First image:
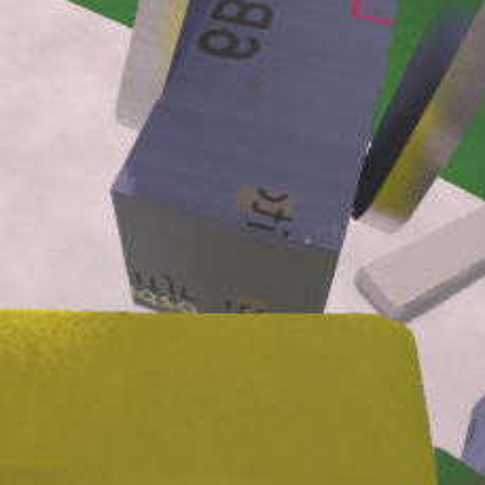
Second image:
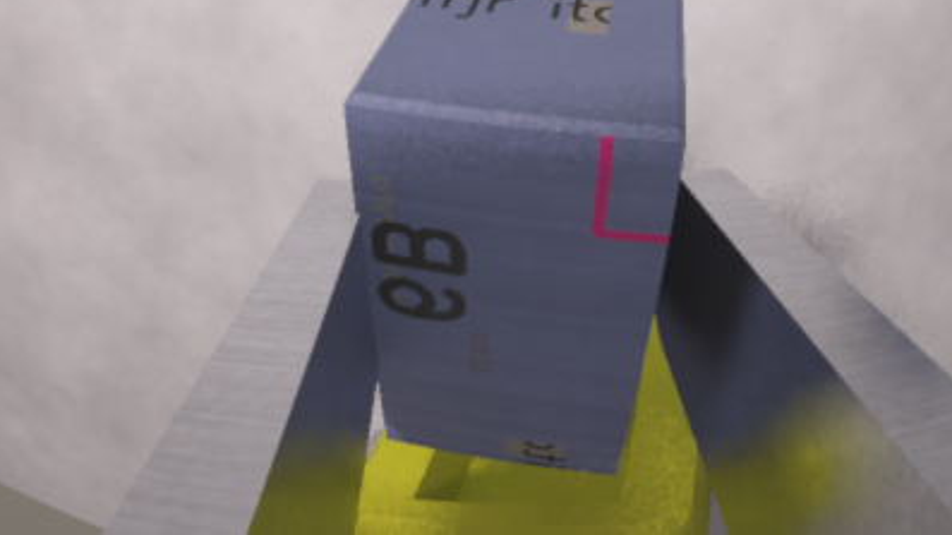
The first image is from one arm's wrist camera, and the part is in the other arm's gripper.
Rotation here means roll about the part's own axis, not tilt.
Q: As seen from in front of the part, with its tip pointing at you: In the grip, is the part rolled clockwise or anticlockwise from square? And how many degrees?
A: Anticlockwise, 13°

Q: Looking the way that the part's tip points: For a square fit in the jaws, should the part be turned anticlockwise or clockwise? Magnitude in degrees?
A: Anticlockwise, 13°
